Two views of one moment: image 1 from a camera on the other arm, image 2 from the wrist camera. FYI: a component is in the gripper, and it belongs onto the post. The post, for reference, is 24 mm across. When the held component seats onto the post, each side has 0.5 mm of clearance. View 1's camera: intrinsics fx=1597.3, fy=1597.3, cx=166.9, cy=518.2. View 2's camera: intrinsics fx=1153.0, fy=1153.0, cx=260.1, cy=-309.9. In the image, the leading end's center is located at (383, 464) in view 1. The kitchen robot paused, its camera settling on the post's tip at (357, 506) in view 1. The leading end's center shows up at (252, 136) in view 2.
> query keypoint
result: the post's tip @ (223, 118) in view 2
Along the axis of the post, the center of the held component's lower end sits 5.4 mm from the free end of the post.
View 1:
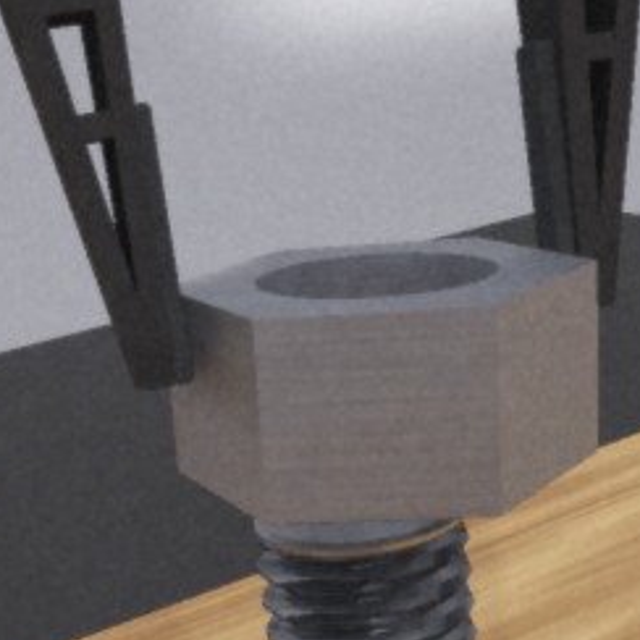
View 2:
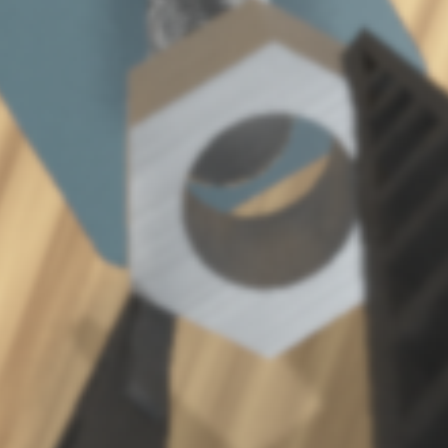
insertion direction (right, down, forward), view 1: [0.14, 0.94, 0.32]
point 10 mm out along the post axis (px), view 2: (228, 149)
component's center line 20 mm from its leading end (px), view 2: (271, 200)
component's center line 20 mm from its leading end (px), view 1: (375, 278)

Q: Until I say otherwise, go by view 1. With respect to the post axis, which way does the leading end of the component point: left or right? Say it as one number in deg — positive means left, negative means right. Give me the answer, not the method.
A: 2.7

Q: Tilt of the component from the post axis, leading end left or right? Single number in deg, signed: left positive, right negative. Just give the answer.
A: 2.7

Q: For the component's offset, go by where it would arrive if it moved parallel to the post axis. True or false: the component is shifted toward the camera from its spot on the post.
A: True

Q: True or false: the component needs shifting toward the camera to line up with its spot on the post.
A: False

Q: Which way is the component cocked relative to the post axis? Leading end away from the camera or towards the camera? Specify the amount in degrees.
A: towards, 0.6°
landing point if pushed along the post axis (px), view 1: (388, 511)
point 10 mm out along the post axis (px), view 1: (348, 419)
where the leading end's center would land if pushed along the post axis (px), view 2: (249, 120)

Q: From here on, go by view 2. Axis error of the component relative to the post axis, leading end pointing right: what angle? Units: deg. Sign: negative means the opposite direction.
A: -2.3

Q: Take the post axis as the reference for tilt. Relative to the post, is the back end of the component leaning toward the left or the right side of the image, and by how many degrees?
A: Toward the right side, 2.3 degrees
